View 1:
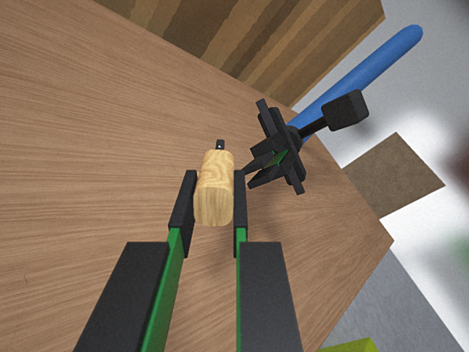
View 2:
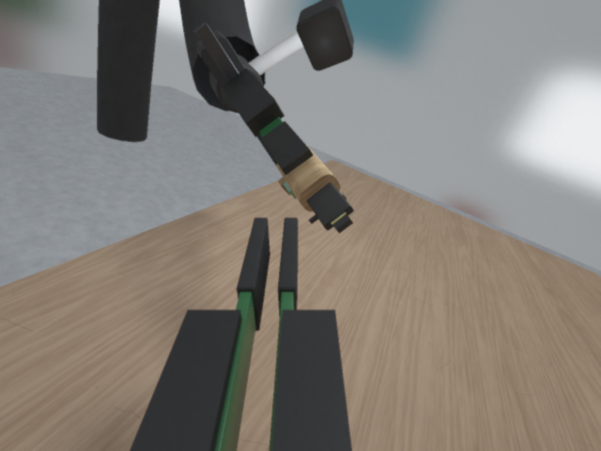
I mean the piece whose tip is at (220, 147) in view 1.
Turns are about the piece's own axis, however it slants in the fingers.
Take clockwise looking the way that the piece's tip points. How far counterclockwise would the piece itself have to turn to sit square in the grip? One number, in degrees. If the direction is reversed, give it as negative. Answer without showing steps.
4.2
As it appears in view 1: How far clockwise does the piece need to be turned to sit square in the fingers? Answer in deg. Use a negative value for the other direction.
-4.2
